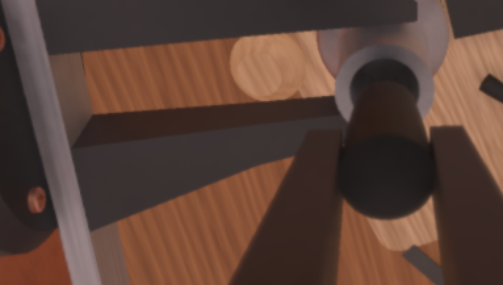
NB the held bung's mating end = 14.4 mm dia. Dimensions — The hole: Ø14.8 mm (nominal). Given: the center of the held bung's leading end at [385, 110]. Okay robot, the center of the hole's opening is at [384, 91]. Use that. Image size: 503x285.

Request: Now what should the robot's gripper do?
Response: It's lined up and straight, so push it straight in.
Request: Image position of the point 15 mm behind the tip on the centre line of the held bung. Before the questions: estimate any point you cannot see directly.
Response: [386, 146]
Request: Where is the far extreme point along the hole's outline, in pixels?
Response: [385, 123]
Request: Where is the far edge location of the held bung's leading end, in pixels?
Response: [386, 138]
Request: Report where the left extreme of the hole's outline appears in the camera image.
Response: [349, 92]
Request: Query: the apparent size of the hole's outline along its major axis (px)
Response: 70
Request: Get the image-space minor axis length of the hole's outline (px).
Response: 65
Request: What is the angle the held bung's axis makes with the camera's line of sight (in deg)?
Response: 24
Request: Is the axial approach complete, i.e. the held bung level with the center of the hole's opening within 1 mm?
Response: no
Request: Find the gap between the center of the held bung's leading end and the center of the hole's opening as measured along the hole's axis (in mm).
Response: 9.5
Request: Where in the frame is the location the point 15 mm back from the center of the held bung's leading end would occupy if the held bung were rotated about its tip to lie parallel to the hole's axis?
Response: [386, 146]
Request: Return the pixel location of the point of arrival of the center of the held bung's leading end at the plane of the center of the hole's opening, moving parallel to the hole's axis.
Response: [384, 91]
